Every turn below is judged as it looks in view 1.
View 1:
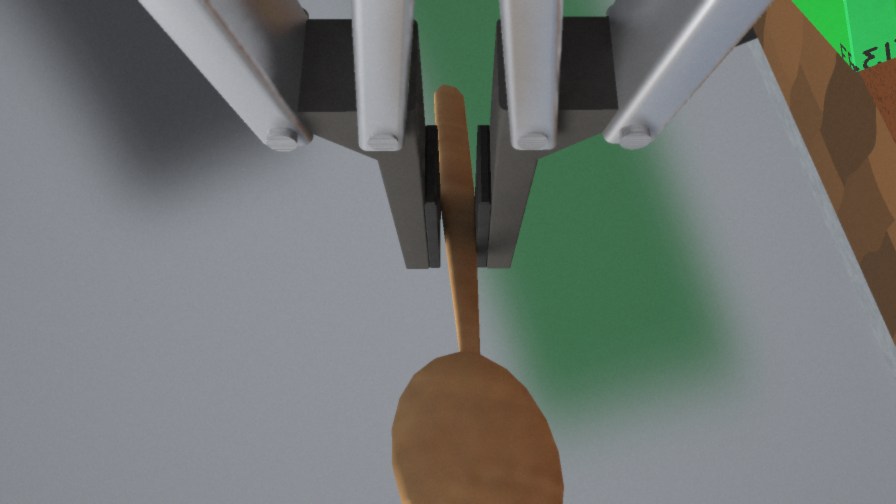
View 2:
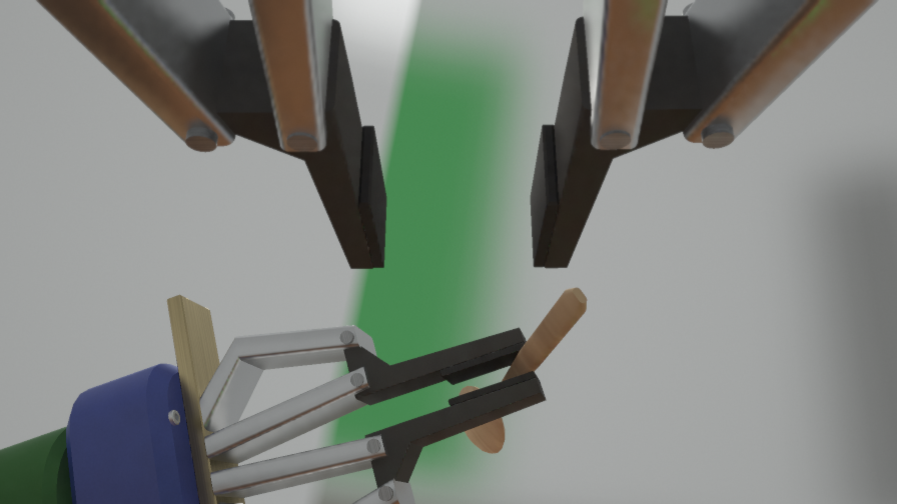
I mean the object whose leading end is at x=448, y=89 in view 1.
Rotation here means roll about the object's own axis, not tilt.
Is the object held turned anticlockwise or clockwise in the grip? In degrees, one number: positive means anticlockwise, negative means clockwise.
-16
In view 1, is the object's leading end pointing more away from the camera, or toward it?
away
